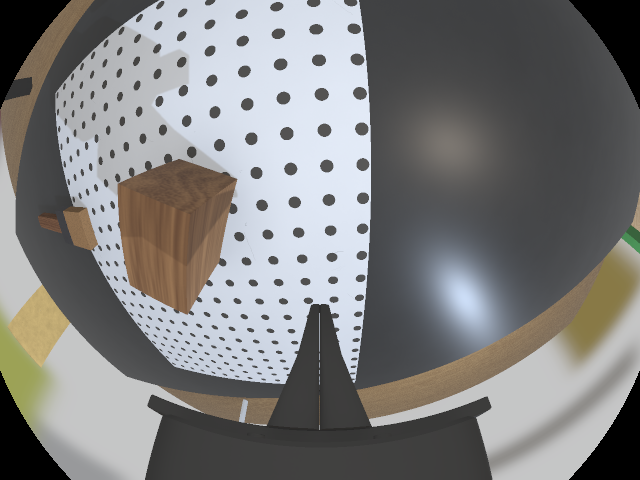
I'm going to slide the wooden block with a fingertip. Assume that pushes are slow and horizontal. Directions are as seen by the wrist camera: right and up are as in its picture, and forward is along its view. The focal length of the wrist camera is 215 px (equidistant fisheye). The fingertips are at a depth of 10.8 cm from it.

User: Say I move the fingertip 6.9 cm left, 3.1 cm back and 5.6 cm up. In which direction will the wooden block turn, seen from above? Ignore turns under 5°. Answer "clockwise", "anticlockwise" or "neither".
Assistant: anticlockwise

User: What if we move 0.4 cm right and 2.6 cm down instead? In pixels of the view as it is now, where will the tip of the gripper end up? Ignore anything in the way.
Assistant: (327, 349)

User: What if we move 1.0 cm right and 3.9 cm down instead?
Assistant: (338, 367)

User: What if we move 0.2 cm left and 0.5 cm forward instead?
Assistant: (316, 303)

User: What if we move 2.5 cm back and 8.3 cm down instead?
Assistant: (319, 445)
